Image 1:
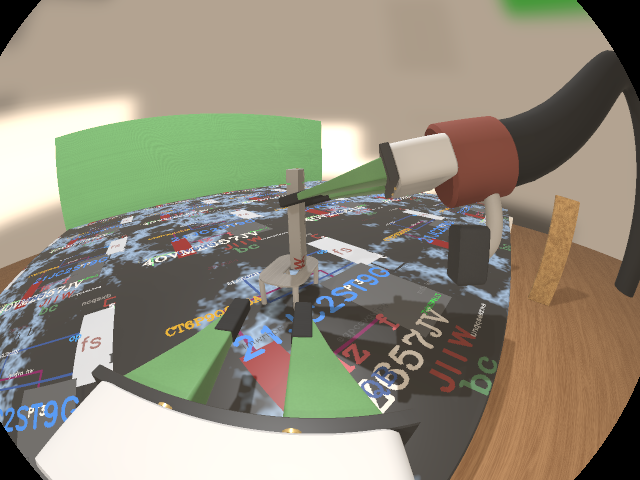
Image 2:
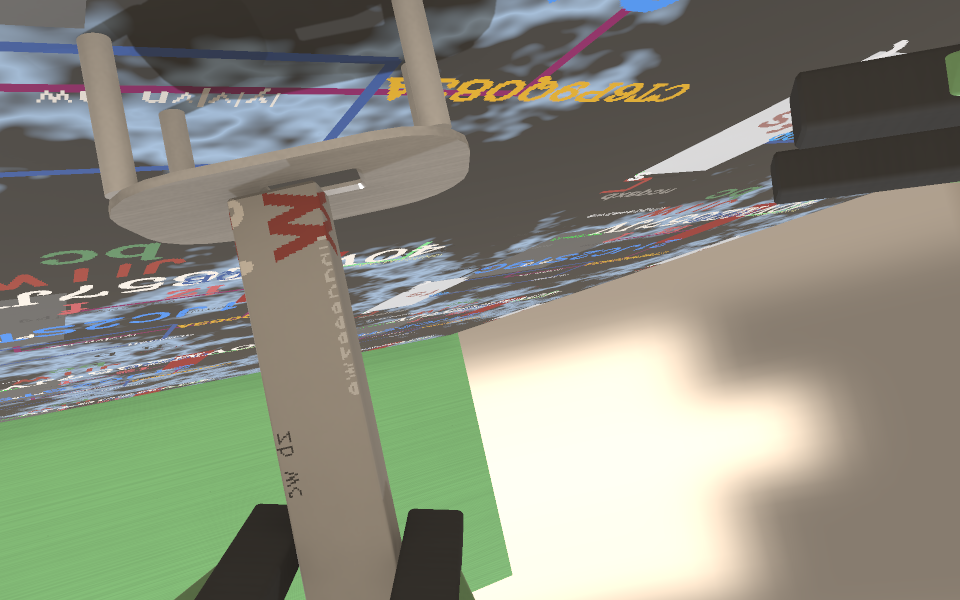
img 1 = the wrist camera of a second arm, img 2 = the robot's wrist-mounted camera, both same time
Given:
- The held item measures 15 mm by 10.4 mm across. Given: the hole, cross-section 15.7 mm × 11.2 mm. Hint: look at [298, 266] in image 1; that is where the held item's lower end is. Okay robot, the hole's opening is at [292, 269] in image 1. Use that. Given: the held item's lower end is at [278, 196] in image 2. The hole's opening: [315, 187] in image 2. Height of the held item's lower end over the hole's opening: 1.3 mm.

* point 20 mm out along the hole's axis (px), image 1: [291, 249]
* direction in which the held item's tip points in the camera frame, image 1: [0.02, 0.94, 0.34]
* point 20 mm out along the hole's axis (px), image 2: [339, 297]
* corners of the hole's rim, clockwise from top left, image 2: [263, 188], [355, 169], [363, 186], [279, 204]
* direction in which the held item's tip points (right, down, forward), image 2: [-0.22, -0.97, 0.09]
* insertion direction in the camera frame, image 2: [-0.22, -0.97, 0.09]
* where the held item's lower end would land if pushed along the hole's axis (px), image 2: [277, 189]
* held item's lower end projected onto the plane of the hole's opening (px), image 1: [298, 267]
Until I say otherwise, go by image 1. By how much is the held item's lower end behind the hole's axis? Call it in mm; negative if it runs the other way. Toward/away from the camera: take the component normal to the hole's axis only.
+3.8
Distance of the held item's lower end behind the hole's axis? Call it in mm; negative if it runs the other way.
+3.8
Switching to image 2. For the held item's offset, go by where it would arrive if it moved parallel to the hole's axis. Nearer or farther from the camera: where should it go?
farther
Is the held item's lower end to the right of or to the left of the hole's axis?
left
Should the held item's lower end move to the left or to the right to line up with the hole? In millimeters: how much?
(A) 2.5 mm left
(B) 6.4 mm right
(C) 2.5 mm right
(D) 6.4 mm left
B
